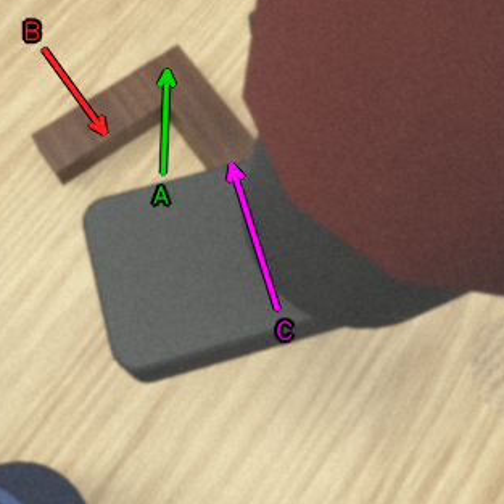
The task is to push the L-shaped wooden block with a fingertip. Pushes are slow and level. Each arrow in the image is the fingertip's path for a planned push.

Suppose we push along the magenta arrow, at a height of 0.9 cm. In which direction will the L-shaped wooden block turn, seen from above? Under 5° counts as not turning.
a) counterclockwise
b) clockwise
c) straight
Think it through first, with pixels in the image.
The push goes from (277, 308) to (231, 165).
In the image, it goes mostly up.
The center of mass is at (170, 132).
The push's line passes right of the center of mass.
Pushing up, right of the center of mass, turns it counterclockwise.
Answer: a
